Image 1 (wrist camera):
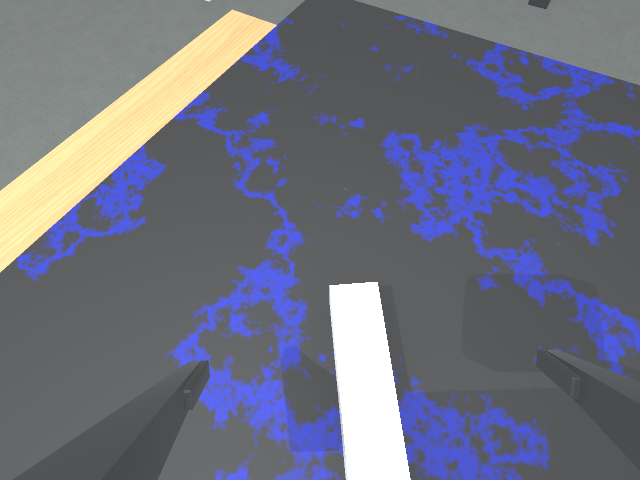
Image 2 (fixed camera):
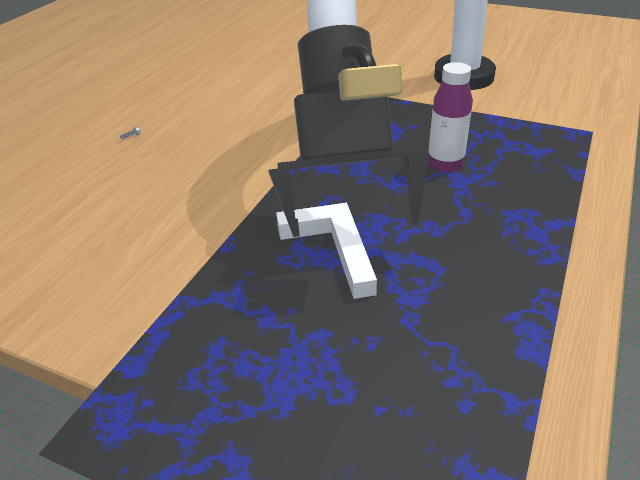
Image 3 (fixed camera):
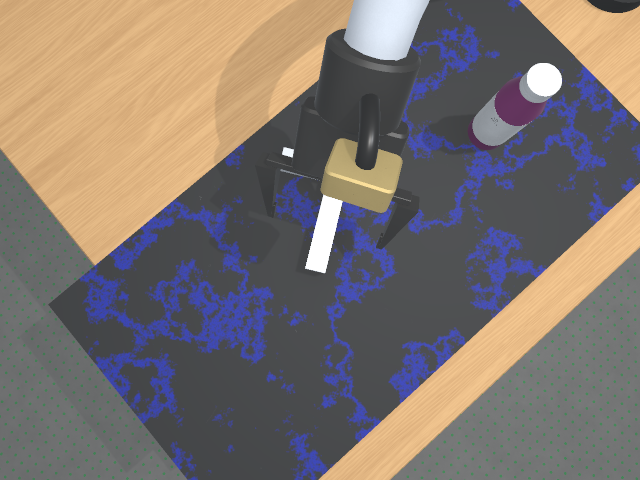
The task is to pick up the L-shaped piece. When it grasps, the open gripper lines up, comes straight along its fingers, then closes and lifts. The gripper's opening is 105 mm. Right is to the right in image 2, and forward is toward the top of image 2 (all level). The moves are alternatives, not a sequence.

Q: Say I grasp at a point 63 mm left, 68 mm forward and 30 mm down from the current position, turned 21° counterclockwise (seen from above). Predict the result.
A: It slips out of the fingers as they lift.

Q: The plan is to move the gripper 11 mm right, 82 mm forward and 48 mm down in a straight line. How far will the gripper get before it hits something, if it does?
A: About 63 mm

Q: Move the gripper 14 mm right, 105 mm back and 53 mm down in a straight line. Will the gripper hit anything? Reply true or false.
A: true
